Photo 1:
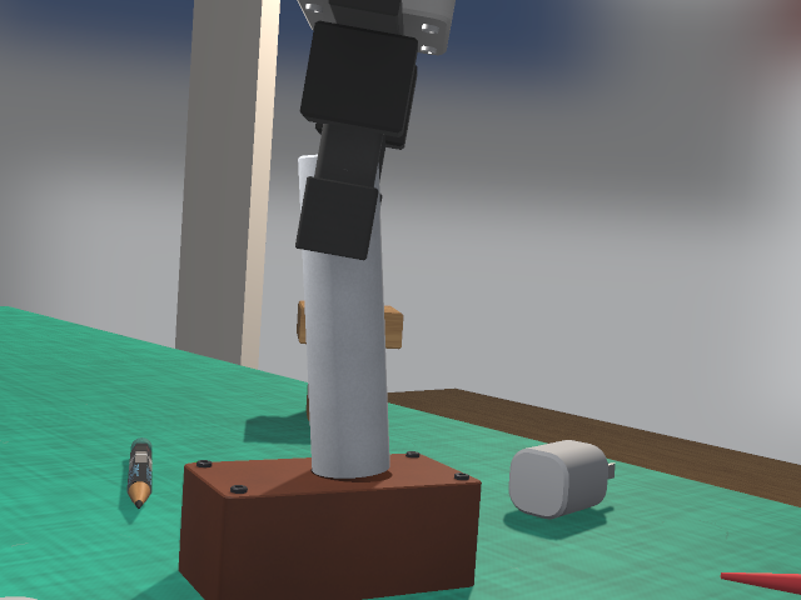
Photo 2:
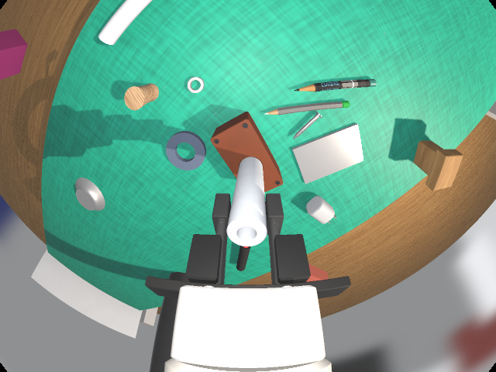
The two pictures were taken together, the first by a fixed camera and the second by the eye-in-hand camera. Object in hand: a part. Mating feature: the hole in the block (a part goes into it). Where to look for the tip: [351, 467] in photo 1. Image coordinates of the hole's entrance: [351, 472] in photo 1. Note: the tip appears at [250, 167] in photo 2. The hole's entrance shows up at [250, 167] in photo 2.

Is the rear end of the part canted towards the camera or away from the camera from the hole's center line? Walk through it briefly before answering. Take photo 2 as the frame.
If it were straight, the part would be seen about 30° from end-on
It's seen about 24° from end-on
Its rear end leans 30 - 24 = 6° towards the camera, so its tip points away from the camera
So: Towards
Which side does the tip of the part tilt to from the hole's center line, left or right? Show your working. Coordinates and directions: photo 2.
Tip at [250, 167]
50 mm back along its center line: [249, 192]
If it were straight, that would be at [251, 198]
The difference has a component of 2.2 px left
At about 1.23 px/mm, that's 2.2 / 1.23 = 1.8 mm
Its rear end leans asin(1.8 / 50) = 2° that way, so its tip points right
So: Right
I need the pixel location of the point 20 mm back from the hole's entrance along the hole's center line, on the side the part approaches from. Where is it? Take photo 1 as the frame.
[355, 409]
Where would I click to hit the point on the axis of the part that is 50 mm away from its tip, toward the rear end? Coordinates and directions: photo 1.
[344, 309]
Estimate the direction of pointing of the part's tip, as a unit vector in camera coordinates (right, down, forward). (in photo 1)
[0.04, 0.99, 0.10]
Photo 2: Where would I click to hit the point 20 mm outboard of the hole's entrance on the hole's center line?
[251, 177]
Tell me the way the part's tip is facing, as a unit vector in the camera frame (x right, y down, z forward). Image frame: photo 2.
[0.04, -0.49, 0.87]
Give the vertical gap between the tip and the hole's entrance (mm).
1.5 mm
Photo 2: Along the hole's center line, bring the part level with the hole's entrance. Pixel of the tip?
[250, 167]
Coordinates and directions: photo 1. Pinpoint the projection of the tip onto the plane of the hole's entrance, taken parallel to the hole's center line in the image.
[350, 472]
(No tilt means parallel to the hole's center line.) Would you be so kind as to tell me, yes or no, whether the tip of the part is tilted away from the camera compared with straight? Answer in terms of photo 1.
Yes
